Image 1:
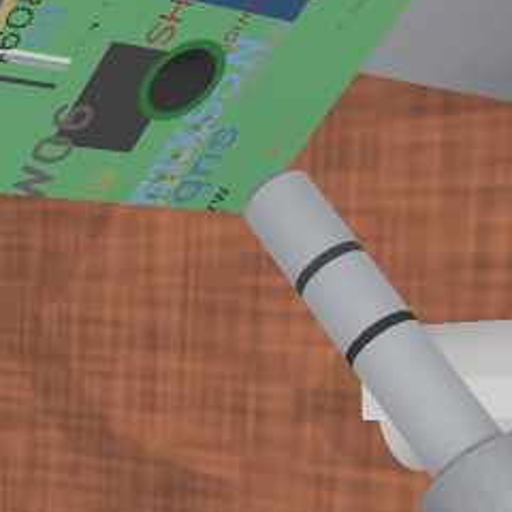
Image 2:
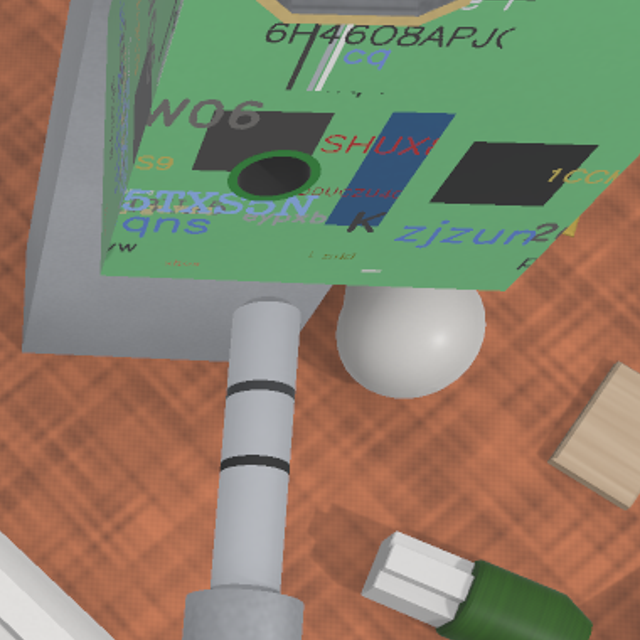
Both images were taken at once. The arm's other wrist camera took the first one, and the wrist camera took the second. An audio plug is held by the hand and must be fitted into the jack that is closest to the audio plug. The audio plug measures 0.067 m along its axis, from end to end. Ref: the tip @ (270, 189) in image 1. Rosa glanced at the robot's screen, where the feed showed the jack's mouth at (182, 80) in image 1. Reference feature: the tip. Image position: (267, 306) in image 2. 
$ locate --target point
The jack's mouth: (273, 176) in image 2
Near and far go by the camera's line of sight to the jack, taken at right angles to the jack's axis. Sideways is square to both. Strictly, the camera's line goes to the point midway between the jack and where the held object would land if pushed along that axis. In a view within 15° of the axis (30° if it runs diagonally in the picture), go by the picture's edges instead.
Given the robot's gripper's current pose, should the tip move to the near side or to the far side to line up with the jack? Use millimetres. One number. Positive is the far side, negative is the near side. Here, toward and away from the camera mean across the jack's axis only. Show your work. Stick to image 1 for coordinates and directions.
Image 1: tip at (270, 189), jack at (182, 80)
Image 2: tip at (267, 306), jack at (273, 176)
Let g be the gap along the axis, d the offset away from image 1's camera, and s the offset to the right in image 1
s ≈ 0.1 mm
In image 1 it looks 11.7 mm out along the axis: 0.8 g + 0.6 d = 11.7
In image 2 it looks -0.7 mm across the axis (right is positive): -0.69 d + 0.72 s = -0.7
Solving: g = 13.8 mm, d = 1.1 mm
=> -1.1
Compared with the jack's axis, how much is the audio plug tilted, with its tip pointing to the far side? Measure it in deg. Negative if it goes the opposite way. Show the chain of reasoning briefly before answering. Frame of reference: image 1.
Tip at (270, 189)
30 mm back along its center line: (477, 469)
If it were straight, that would be at (480, 456)
The difference has a component of 10.1 px to the far side
At about 4.34 px/mm, that's 10.1 / 4.34 = 2.3 mm
Its rear end leans asin(2.3 / 30) = 4° that way, so its tip points to the near side
=> -4
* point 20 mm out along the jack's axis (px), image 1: (304, 235)
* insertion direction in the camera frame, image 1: [-0.47, -0.75, 0.47]
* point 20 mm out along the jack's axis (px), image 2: (274, 359)
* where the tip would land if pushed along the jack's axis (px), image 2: (266, 182)
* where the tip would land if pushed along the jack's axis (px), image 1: (188, 85)
